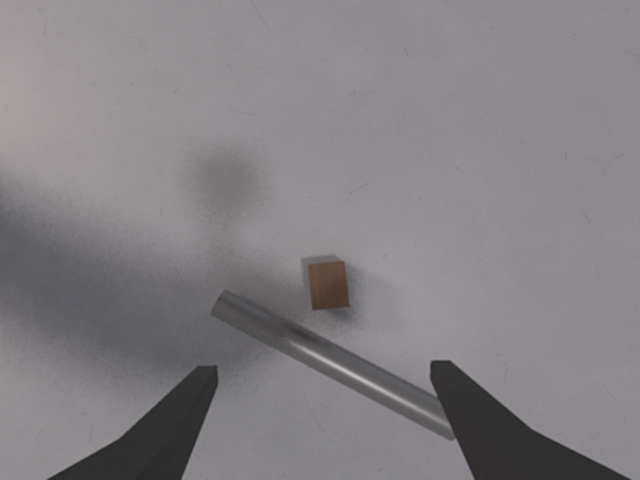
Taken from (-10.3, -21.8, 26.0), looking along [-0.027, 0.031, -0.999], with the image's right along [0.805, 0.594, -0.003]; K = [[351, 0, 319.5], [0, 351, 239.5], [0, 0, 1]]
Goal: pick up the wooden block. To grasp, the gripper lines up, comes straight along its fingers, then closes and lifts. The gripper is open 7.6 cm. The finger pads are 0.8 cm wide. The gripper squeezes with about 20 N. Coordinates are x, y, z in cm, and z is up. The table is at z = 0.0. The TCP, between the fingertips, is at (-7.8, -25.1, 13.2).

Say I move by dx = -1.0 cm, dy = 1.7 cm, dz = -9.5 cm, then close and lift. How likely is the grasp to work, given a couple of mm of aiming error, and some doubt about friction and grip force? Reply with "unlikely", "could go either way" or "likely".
unlikely

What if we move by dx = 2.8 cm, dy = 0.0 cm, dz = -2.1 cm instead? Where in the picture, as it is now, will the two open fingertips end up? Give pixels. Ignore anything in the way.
(285, 396) and (468, 392)

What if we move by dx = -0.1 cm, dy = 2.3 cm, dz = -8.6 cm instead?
(281, 293) and (407, 290)
